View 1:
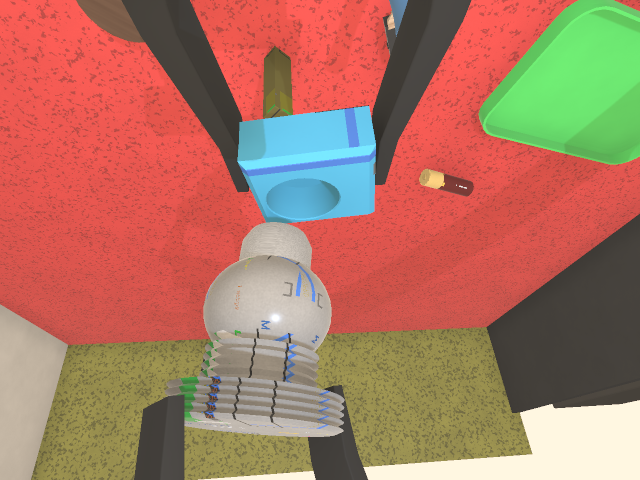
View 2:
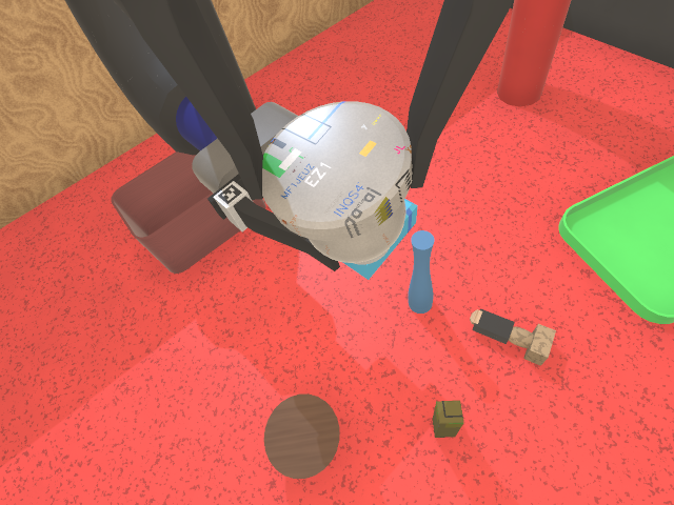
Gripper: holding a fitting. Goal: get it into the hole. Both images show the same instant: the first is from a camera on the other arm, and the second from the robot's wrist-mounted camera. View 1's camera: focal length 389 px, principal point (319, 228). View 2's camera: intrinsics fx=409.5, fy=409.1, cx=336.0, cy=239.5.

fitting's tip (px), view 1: (278, 237)
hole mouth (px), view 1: (303, 200)
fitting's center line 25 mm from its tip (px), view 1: (271, 293)
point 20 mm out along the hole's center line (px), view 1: (305, 246)
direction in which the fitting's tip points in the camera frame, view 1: [0.06, -0.85, 0.53]
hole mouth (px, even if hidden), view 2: (361, 221)
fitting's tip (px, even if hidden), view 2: (365, 243)
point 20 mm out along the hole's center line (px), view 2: (358, 200)
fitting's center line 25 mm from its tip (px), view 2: (356, 219)
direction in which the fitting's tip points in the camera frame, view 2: [0.24, 0.45, 0.86]
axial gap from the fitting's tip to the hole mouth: 7.6 mm
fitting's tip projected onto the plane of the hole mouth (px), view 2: (366, 250)
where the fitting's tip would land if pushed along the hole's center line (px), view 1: (278, 221)
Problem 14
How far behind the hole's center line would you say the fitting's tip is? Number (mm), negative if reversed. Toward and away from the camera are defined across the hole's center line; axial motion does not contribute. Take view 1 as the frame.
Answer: 15.4
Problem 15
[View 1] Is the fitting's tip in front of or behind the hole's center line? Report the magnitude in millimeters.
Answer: 15.4 mm behind
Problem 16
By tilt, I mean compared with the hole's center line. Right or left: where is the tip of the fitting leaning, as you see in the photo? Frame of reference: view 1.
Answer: right
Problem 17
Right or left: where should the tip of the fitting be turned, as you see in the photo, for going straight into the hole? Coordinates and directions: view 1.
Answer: left
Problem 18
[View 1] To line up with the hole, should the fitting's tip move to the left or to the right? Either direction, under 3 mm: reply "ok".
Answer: right
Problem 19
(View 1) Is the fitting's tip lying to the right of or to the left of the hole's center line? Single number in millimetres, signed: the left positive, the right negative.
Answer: 10.3
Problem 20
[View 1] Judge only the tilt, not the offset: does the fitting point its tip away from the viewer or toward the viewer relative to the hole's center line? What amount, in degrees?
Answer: 2° away
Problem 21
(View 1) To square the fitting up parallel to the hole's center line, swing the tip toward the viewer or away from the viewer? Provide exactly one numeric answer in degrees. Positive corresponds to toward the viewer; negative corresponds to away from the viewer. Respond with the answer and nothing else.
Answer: 2
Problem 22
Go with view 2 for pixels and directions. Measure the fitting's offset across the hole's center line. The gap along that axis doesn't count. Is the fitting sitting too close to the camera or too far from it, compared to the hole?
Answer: Too close
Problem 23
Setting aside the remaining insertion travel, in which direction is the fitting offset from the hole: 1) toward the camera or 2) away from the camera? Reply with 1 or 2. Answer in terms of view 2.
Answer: 1
